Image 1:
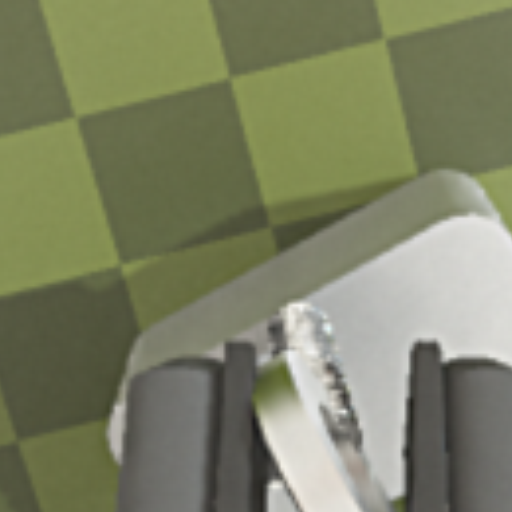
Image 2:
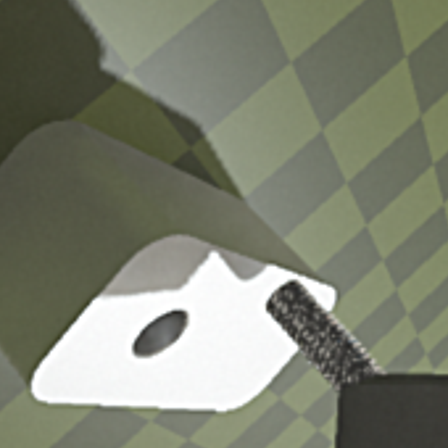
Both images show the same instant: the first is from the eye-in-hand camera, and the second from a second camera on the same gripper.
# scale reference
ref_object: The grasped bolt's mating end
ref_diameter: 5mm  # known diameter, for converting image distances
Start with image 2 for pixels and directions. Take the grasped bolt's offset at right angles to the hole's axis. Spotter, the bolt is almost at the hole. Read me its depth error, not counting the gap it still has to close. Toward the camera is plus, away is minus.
-4.8 mm

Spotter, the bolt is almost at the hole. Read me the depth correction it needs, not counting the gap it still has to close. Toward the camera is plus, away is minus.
+4.8 mm

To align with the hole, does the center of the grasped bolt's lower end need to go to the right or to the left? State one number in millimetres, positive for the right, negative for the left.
-11.0

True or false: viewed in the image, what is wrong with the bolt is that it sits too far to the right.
True

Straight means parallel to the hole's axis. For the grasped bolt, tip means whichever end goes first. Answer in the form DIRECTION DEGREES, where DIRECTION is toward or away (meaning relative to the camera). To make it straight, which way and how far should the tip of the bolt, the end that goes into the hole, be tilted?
away 3.9
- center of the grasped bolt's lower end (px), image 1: [298, 330]
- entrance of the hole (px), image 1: [270, 452]
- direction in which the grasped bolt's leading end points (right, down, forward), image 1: [-0.13, -0.25, 0.96]
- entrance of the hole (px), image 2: [161, 333]
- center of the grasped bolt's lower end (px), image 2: [281, 294]
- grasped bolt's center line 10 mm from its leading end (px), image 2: [345, 364]
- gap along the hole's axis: 2.8 mm
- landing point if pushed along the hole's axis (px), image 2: [264, 276]
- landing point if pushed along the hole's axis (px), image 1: [298, 319]
